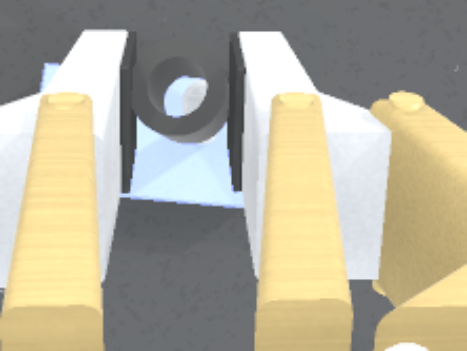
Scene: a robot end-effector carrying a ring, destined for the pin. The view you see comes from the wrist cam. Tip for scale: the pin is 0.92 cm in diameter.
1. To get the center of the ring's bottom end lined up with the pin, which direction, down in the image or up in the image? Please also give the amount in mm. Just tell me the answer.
0.4 mm up
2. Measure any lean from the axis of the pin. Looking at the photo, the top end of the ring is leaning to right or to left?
left
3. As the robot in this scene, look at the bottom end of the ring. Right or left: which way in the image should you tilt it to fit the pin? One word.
left
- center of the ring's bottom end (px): [189, 101]
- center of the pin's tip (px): [204, 101]
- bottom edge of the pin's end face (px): [204, 116]
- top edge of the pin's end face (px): [204, 85]
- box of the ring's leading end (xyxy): [147, 59, 232, 144]
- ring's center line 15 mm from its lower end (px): [180, 90]
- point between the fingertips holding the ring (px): [182, 88]
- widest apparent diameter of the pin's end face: 32 px
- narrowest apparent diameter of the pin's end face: 31 px
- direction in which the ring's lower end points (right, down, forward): [0.03, 0.26, 0.96]
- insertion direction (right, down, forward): [-0.07, 0.26, 0.96]
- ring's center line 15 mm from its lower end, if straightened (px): [189, 91]
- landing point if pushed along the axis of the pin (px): [190, 103]
